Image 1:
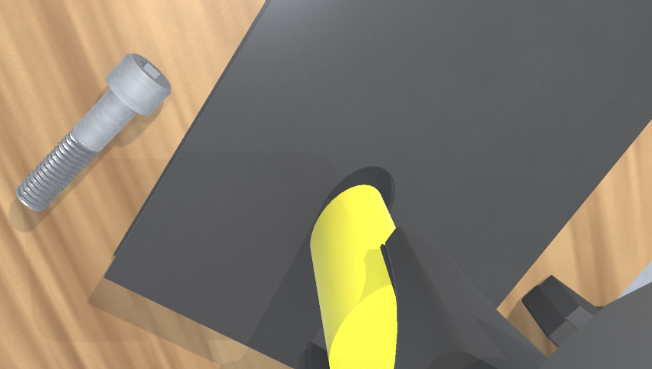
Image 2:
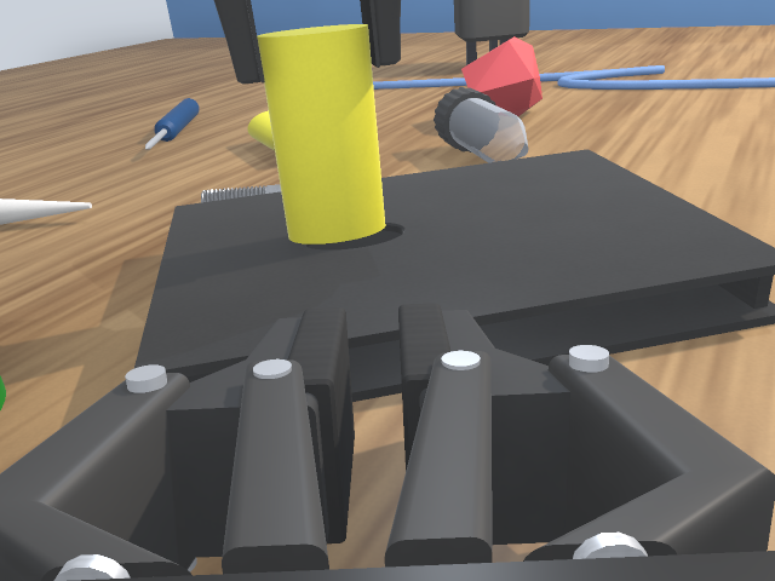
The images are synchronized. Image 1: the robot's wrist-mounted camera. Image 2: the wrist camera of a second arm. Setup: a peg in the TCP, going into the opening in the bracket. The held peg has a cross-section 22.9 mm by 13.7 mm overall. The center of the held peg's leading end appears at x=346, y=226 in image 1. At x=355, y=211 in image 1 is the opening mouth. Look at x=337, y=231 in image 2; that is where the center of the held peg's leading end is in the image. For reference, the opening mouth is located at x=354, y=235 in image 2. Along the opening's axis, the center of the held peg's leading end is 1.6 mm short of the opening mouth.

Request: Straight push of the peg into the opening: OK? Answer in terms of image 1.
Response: Not yet. Move the peg 0.31 cm right and 0.23 cm towards the camera. Then push it straight in.
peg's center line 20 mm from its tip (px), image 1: x=358, y=267
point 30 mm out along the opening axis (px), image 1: x=376, y=273
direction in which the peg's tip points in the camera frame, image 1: [-0.10, -0.37, 0.93]
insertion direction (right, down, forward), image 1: [-0.10, -0.37, 0.93]
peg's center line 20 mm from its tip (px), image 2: x=327, y=147
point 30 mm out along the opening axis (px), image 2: x=340, y=106
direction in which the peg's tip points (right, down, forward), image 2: [0.08, 0.89, 0.45]
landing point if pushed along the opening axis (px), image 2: x=338, y=237
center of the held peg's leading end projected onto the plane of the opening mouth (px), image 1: x=345, y=223
